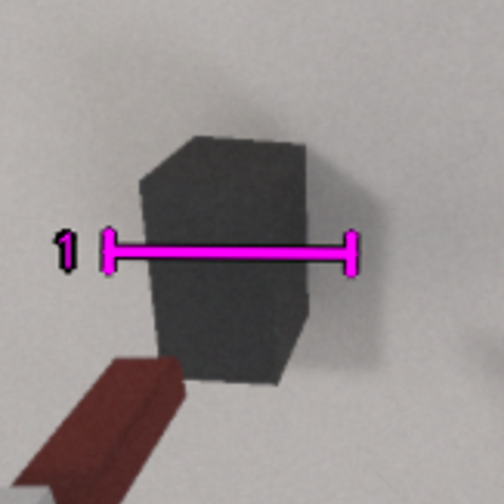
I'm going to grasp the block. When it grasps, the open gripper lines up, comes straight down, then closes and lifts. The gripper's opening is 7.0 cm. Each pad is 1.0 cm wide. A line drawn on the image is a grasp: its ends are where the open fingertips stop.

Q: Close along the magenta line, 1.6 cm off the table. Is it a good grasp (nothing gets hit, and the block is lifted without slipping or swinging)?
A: Yes
